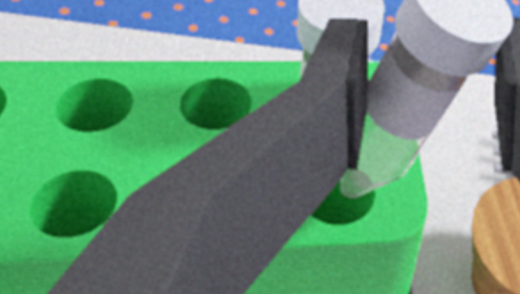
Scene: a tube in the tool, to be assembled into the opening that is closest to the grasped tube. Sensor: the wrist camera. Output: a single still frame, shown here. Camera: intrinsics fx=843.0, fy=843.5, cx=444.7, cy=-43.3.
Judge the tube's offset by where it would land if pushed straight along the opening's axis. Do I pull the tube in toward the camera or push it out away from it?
Push it out away from the camera, 5.2 mm.

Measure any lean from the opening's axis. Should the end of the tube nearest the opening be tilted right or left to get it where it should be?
right

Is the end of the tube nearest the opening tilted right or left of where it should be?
left

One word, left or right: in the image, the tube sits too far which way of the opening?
right

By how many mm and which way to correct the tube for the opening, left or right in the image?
2.9 mm left
